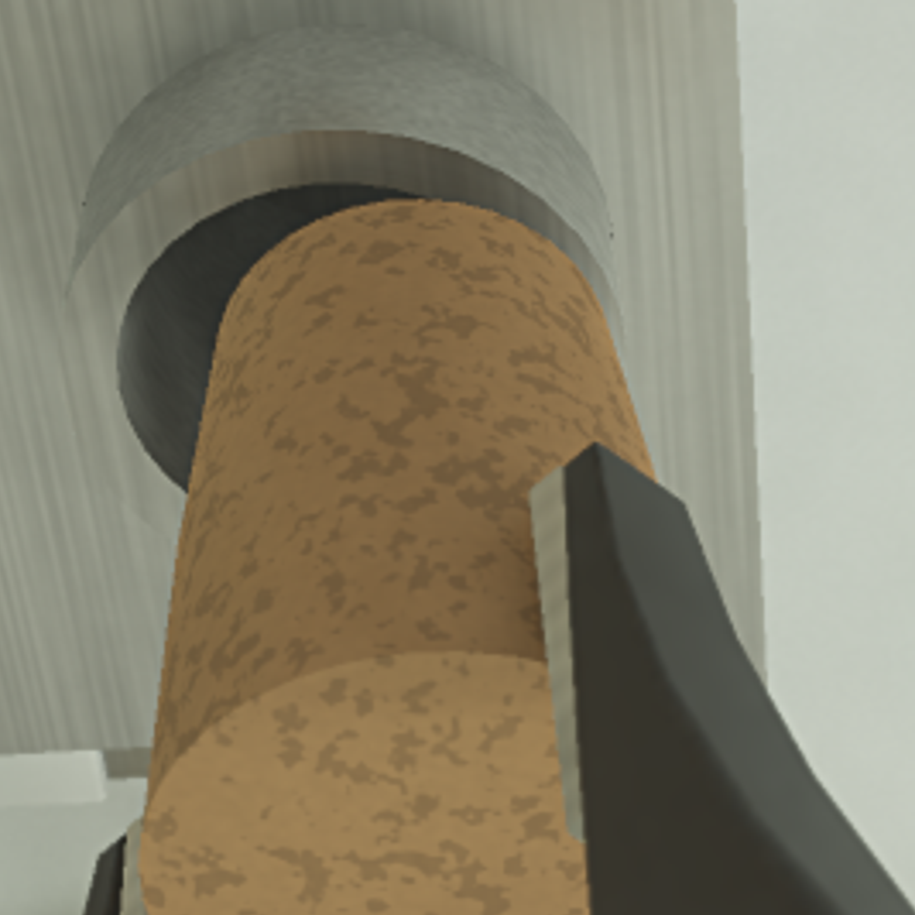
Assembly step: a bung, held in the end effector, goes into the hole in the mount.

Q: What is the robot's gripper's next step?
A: Shift the bung 4 mm left and 3 mm away from the camera. Then slide it straight in.
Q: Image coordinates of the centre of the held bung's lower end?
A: (412, 361)
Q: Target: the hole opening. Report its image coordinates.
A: (340, 372)
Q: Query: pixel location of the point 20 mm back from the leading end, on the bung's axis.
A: (427, 617)
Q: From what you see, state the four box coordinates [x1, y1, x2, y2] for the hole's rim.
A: [116, 183, 566, 546]
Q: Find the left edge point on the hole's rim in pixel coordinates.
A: (116, 368)
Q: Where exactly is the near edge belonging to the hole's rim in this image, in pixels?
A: (341, 183)
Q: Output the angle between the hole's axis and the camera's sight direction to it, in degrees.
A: 37
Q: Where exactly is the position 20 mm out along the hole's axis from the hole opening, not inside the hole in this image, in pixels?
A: (332, 612)
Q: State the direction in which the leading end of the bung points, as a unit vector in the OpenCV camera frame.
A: [0.03, -0.53, 0.85]
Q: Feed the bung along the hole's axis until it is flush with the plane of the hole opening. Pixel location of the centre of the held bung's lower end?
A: (412, 329)
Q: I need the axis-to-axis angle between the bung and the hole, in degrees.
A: 3
